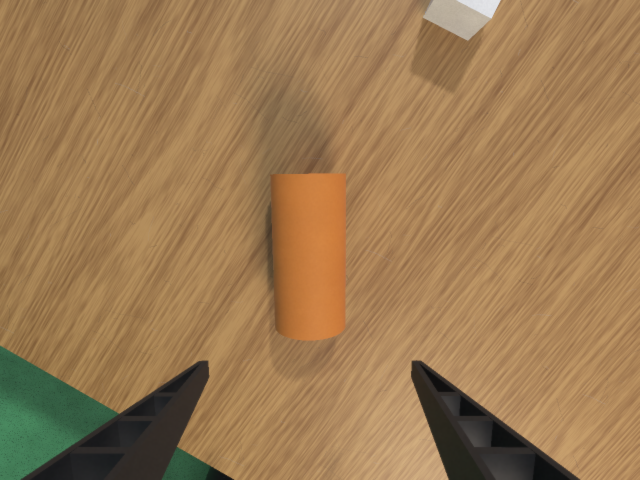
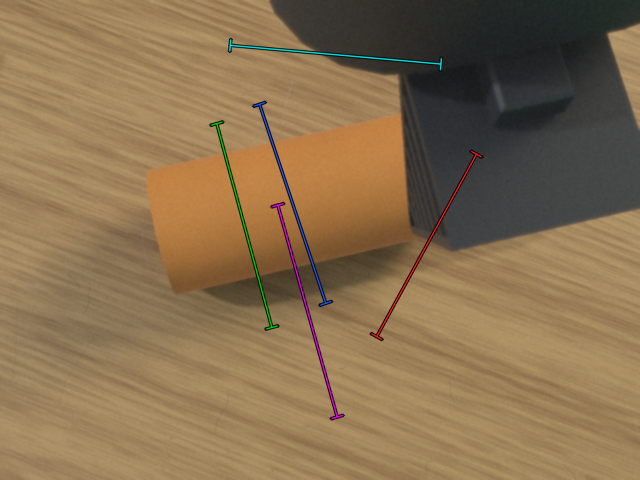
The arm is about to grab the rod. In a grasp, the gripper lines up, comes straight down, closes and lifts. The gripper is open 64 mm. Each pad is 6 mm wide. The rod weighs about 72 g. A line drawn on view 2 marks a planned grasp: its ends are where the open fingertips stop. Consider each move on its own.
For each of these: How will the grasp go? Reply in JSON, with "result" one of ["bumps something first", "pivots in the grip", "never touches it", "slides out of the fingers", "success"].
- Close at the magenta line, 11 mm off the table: {"result": "bumps something first"}
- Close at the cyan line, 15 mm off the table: {"result": "never touches it"}
